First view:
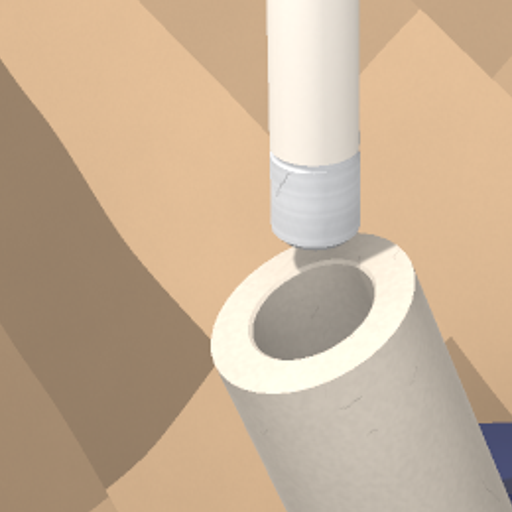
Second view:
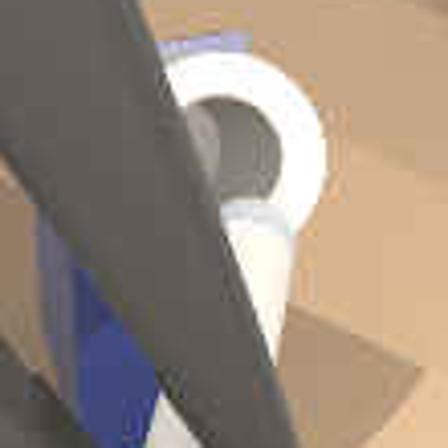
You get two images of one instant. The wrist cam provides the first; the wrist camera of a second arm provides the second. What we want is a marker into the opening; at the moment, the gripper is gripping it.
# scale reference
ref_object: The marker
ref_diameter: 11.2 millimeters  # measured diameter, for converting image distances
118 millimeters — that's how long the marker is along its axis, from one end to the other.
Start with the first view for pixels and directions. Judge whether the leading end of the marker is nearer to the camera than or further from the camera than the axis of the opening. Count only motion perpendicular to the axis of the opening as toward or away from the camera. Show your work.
Leading end at [315, 231], opening at [311, 307]
Gap along the axis ≈ 3.1 mm
Pushed straight in, it lands at [324, 250]
Its miss has a component of 45.3 px further from the camera
Scale that way ≈ 4.92 px/mm
Offset = 45.3 / 4.92 = 9.2 mm
So: further

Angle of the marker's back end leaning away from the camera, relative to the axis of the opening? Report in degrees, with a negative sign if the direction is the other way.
1

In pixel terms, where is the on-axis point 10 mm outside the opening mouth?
[282, 241]

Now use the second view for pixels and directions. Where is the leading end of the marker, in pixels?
[249, 239]

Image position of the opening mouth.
[220, 159]

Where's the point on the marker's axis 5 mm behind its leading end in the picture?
[246, 252]

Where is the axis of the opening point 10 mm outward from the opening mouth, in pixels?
[235, 162]

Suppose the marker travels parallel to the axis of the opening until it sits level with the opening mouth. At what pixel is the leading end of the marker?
[244, 237]
